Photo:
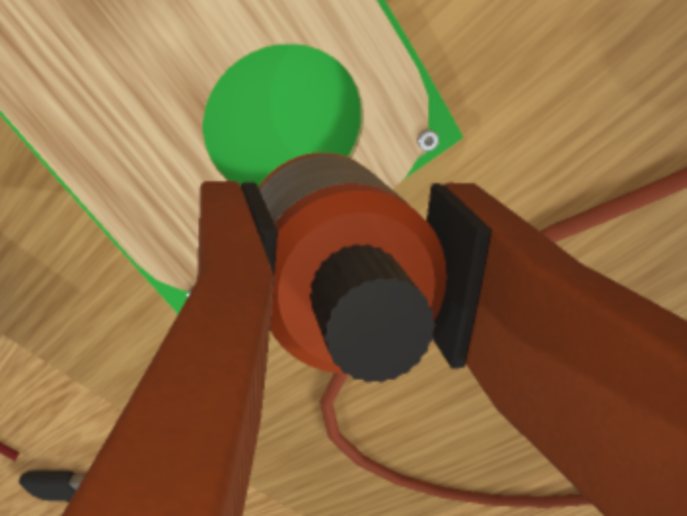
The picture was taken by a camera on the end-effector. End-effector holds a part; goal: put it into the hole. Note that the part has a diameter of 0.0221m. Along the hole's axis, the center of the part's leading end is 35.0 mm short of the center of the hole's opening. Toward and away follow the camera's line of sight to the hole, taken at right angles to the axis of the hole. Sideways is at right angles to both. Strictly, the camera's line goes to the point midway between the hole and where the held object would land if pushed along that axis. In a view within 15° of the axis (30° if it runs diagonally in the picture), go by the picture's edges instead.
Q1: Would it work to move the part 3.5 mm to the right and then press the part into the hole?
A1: Not yet. Swing the part's tail end 15 degrees further from the camera, pivoting on its leading end. Then make that move, and push it straight in.
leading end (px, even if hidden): [318, 223]
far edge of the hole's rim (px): [321, 187]
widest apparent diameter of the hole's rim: 164 px
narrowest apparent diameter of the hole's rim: 151 px
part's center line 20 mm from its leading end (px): [341, 262]
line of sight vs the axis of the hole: 24 degrees
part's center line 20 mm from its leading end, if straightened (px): [355, 295]
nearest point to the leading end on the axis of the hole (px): [334, 205]
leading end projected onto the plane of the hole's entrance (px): [272, 138]
